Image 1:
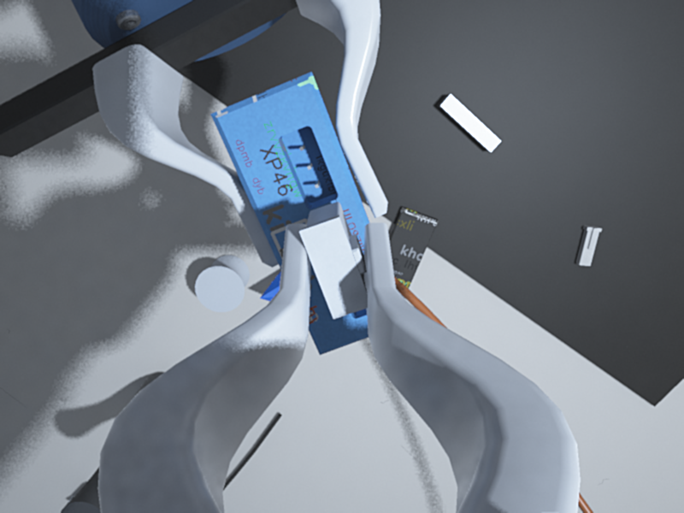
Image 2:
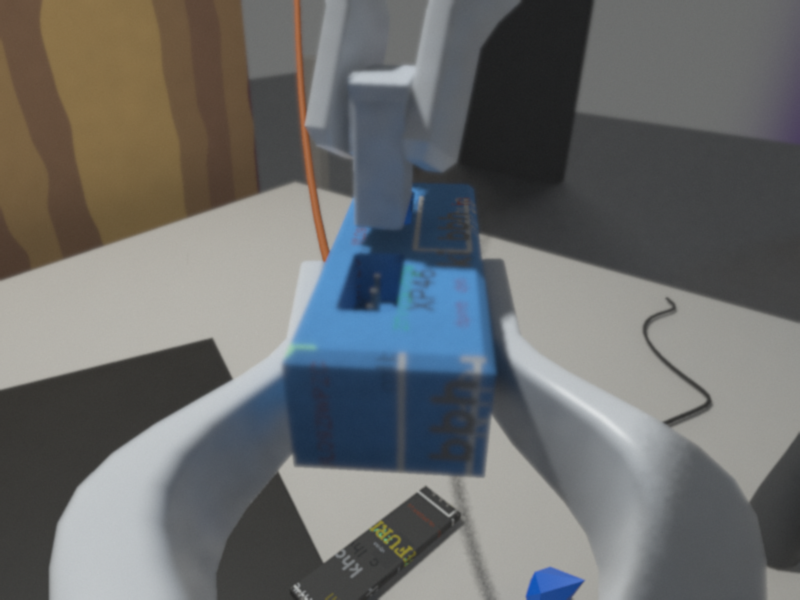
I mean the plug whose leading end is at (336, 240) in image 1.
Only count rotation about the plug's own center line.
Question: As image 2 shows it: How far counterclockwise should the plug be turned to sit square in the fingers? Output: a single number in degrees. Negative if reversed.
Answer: -19
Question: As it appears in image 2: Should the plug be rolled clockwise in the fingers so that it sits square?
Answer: yes
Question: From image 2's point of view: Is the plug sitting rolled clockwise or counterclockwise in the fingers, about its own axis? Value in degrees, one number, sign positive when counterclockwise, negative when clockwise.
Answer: 19
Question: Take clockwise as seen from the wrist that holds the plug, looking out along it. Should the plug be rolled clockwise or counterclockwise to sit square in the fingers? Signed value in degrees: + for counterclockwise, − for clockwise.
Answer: -19
